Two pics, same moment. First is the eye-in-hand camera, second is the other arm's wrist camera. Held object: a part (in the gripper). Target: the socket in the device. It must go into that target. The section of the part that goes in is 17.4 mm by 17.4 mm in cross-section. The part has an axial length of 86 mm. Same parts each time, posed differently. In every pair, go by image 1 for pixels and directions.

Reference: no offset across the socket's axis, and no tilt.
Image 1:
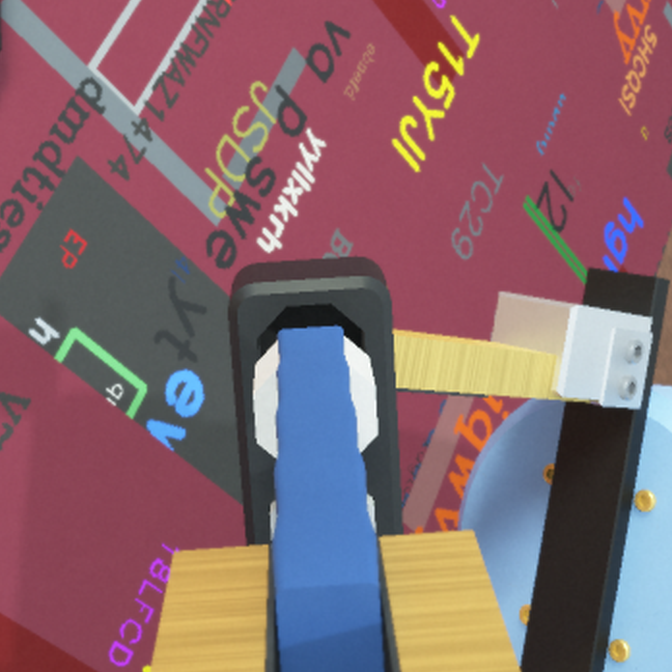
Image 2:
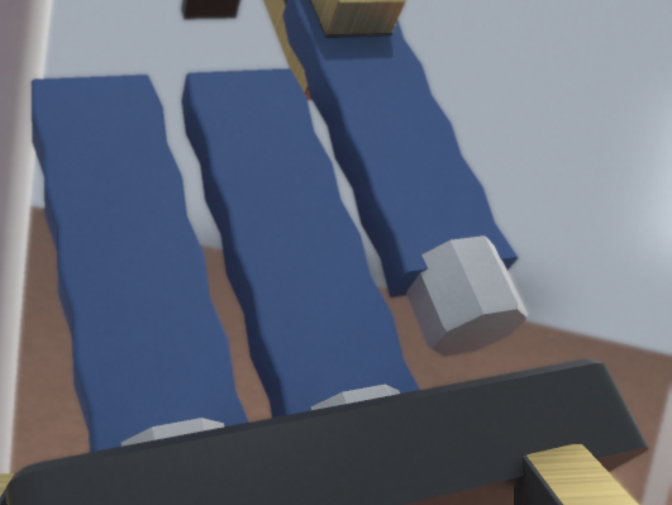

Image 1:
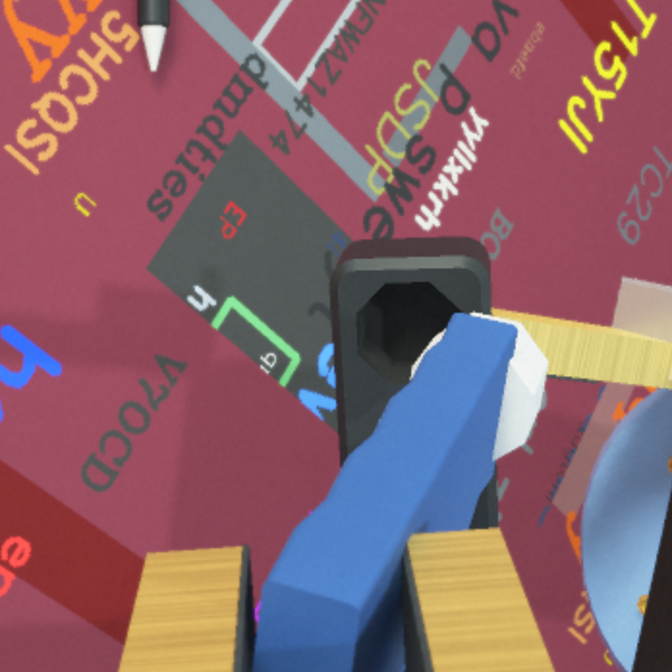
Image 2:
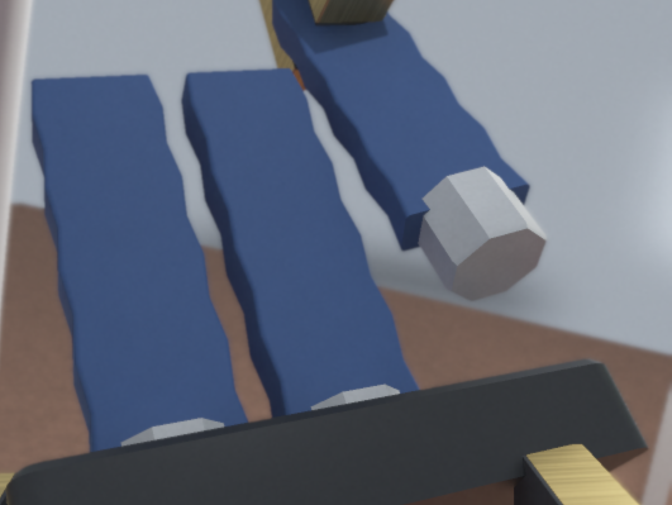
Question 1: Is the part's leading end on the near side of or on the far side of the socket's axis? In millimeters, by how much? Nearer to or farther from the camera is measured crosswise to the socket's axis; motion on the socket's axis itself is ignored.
1.6 mm to the near side
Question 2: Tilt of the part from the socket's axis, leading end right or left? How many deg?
11° right
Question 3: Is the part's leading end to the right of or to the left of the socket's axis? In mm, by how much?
13.0 mm right
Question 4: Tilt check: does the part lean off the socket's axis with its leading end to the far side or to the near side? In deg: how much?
2° to the near side
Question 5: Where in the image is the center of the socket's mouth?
[409, 333]
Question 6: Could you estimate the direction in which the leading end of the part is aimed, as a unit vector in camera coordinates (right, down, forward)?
[0.30, -0.24, 0.92]

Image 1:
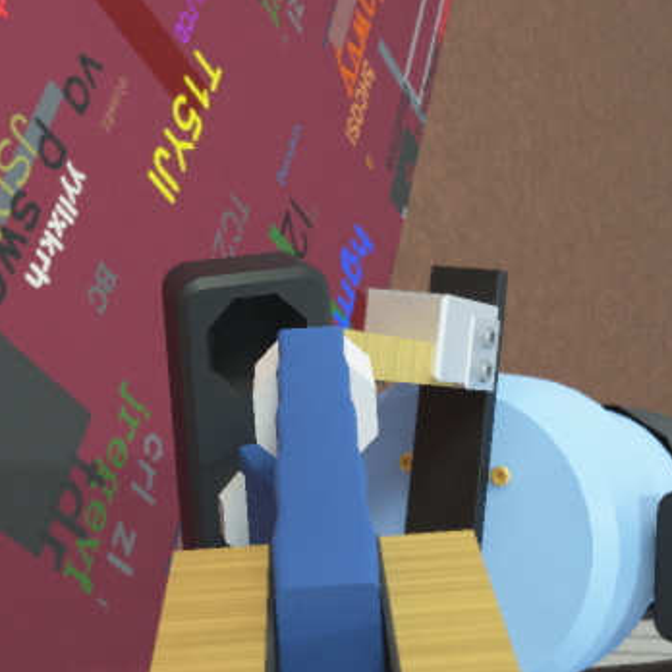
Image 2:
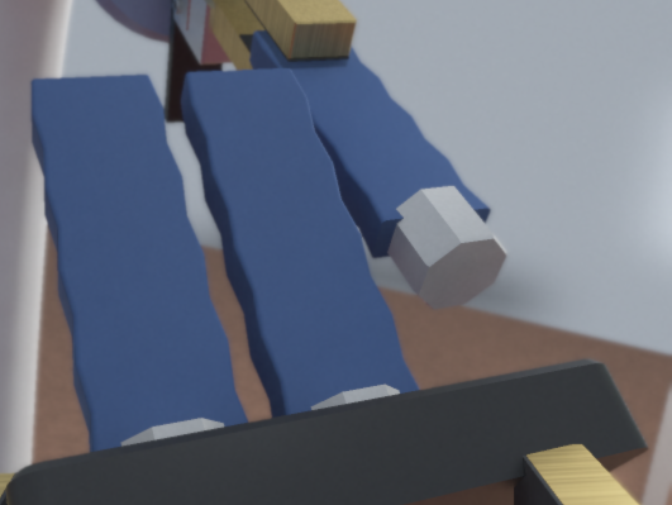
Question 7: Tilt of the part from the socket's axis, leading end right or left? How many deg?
15° right
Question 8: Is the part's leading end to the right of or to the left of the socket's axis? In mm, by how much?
3.0 mm right
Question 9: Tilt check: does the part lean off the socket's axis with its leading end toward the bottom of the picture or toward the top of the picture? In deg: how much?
2° up
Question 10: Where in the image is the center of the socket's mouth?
[258, 346]
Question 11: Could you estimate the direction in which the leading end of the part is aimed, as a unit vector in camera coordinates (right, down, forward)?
[-0.04, -0.21, 0.98]

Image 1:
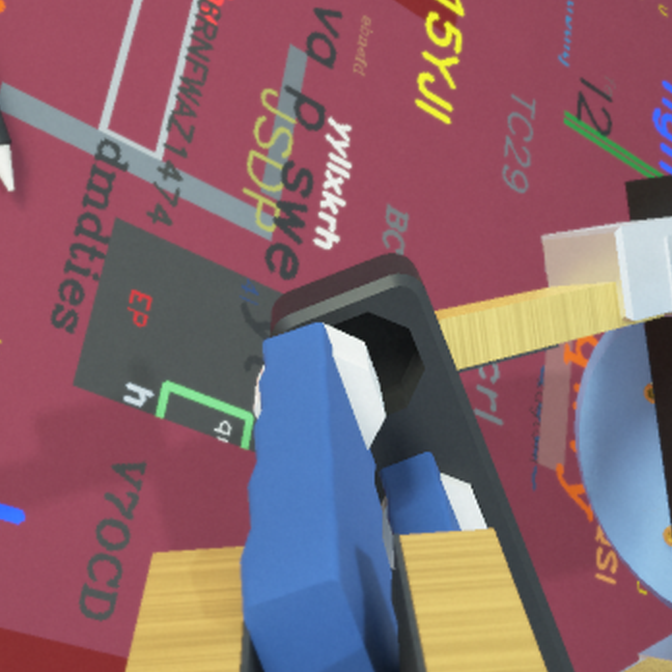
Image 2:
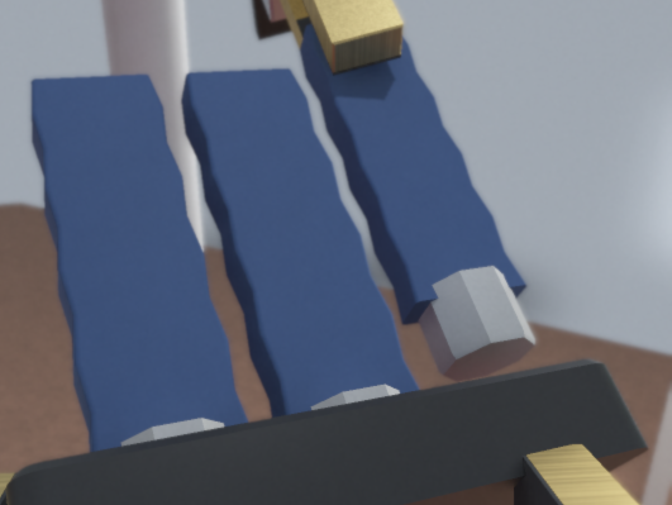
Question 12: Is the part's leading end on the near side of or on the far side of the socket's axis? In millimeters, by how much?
2.7 mm to the near side
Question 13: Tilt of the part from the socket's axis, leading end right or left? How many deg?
1° right
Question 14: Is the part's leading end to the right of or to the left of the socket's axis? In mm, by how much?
7.8 mm left
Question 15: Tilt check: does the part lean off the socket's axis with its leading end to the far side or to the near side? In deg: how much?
1° to the far side
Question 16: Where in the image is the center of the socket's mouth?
[366, 368]
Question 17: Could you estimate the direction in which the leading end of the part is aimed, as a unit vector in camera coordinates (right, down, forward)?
[-0.03, -0.21, 0.98]
